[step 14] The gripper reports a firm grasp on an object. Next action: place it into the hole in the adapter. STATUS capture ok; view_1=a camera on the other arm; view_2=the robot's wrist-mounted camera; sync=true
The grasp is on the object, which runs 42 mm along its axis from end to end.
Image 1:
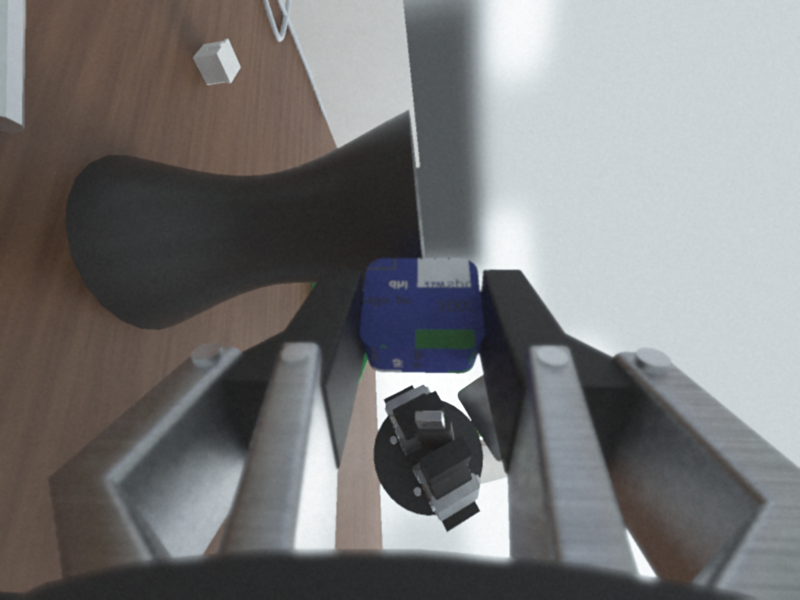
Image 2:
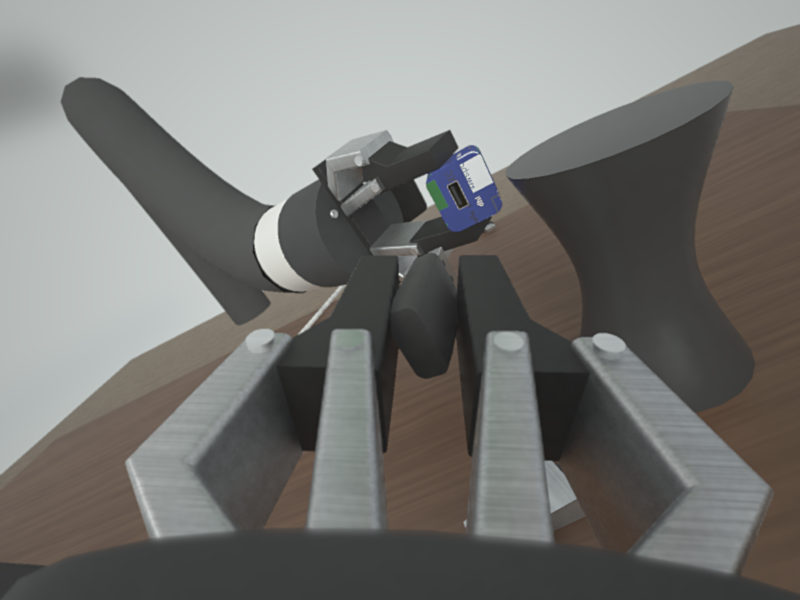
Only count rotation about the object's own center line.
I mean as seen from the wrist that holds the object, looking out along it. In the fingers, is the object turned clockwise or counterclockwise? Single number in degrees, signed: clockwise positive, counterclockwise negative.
-28
